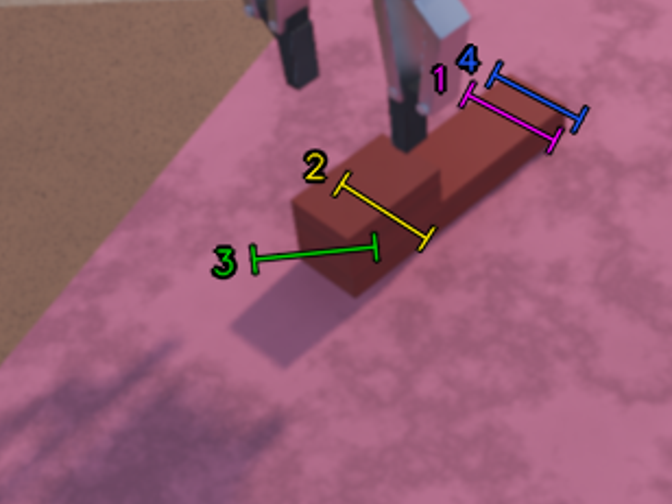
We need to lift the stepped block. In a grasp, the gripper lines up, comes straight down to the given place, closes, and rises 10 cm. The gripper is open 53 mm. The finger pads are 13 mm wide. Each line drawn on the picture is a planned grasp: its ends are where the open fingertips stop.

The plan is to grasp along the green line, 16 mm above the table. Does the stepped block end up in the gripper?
No.
